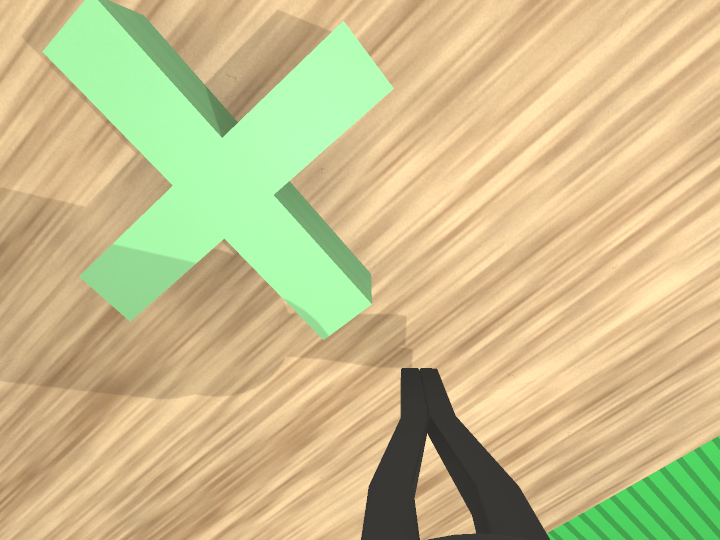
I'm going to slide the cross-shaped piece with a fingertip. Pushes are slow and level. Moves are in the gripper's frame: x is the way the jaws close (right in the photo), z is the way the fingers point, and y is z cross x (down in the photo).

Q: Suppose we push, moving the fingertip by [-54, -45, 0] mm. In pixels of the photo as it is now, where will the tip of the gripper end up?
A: [280, 275]

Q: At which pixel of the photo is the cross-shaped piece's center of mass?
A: [236, 183]

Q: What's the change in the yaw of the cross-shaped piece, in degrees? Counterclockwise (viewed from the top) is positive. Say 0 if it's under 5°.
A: -12

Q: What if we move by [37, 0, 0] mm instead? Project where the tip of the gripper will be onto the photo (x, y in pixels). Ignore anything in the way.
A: [508, 378]
